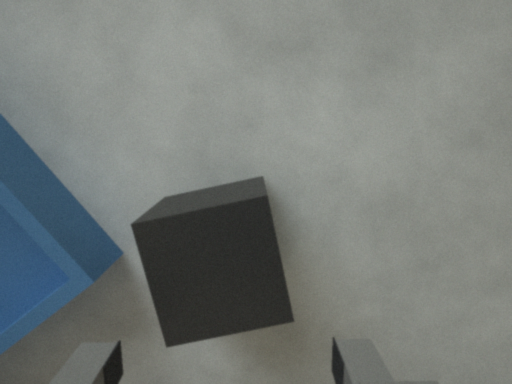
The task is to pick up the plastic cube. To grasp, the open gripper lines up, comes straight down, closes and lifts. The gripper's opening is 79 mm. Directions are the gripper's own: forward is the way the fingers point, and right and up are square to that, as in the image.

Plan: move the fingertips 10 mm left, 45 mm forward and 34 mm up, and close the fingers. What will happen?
It's held firmly, and lifts cleanly.

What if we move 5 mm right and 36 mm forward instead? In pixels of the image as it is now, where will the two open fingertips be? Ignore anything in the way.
[159, 308] and [324, 306]

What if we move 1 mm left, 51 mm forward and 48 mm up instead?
[151, 202] and [310, 201]
